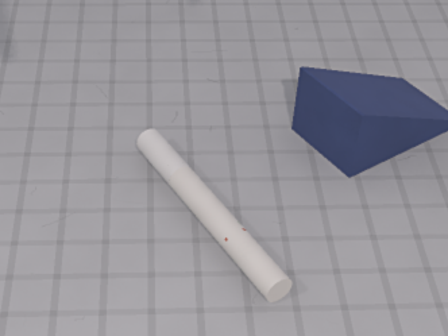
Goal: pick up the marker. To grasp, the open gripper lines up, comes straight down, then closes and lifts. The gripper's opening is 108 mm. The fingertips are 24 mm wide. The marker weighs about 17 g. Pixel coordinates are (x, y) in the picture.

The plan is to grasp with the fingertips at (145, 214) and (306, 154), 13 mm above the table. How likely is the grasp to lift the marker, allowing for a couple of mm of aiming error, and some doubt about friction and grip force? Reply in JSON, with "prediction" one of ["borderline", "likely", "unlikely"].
{"prediction": "borderline"}
